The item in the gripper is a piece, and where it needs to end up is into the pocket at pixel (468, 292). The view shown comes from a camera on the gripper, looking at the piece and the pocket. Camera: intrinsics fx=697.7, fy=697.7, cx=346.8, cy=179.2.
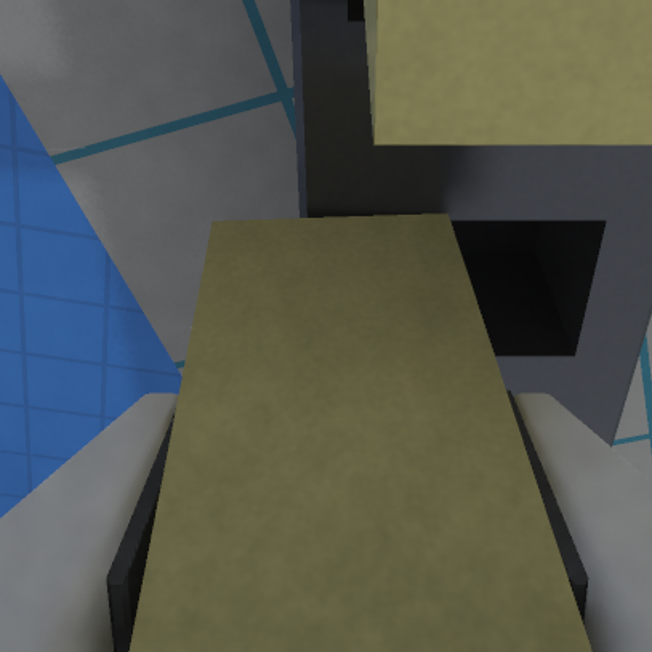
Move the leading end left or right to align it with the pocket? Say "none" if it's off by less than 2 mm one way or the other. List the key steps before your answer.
Leading end at (332, 280), pocket at (468, 292)
Gap along the axis ≈ 1.0 mm
Pushed straight in, it lands at (332, 275)
Its miss has a component of 134.0 px left
Scale that way ≈ 7.96 px/mm
Offset = 134.0 / 7.96 = 16.8 mm
=> Right

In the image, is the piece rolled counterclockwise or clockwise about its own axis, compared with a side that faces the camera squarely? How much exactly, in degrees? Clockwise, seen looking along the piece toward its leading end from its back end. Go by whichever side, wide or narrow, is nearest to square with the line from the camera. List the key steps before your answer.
Across its leading end, its midline runs from (220, 284) to (442, 276)
Square to the camera, that would run from (220, 288) to (442, 273)
So it's rolled about 2° clockwise
=> 2° clockwise

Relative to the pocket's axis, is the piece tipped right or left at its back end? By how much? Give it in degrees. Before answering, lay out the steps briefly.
Leading end at (332, 280)
30 mm back along its center line: (345, 499)
If it were straight, that would be at (325, 501)
The difference has a component of 20.0 px right
At about 11.46 px/mm, that's 20.0 / 11.46 = 1.7 mm
Its back end leans asin(1.7 / 30) = 3° that way, so its leading end points left
=> 3° right

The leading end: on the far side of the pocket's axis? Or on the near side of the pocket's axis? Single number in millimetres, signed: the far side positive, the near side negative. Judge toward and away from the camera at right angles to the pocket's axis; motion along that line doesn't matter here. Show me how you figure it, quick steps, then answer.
Leading end at (332, 280), pocket at (468, 292)
Gap along the axis ≈ 1.0 mm
Pushed straight in, it lands at (332, 275)
Its miss has a component of 29.5 px to the near side
Scale that way ≈ 6.18 px/mm
Offset = 29.5 / 6.18 = 4.8 mm
=> -4.8

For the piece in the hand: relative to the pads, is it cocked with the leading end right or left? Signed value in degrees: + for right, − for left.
-3
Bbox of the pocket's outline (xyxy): [347, 220, 606, 356]
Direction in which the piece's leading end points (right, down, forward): [-0.06, -0.51, 0.86]
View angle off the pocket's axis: 41°
